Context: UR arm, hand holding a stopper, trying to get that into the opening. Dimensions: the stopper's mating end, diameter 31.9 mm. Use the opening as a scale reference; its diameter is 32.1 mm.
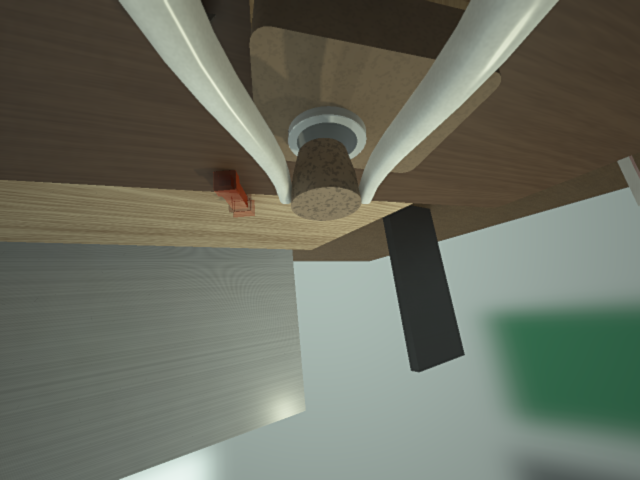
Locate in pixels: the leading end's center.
(322, 155)
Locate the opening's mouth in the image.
(326, 143)
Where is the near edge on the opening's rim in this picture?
(327, 122)
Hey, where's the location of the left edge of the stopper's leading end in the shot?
(297, 157)
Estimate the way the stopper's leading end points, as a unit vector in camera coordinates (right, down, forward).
[-0.06, -0.93, 0.36]
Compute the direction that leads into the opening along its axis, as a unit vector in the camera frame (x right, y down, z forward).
[0.00, -0.96, 0.28]
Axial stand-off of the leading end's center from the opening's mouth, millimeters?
7.2 mm
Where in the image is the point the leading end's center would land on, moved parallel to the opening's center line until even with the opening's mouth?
(322, 143)
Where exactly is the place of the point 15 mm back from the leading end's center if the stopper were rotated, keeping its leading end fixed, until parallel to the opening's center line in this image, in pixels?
(322, 181)
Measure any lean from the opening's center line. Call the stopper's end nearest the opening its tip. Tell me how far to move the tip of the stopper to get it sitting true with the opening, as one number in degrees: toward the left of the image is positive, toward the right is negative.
-3°
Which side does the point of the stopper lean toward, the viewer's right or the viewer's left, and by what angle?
The viewer's left, 3°
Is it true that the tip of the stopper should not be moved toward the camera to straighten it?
No
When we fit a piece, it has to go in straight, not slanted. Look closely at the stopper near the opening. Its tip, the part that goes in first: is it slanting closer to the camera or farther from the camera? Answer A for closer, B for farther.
B
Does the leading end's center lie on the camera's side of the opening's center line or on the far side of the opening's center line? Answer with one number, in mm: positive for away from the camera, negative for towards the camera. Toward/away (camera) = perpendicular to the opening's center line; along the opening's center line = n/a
-0.2
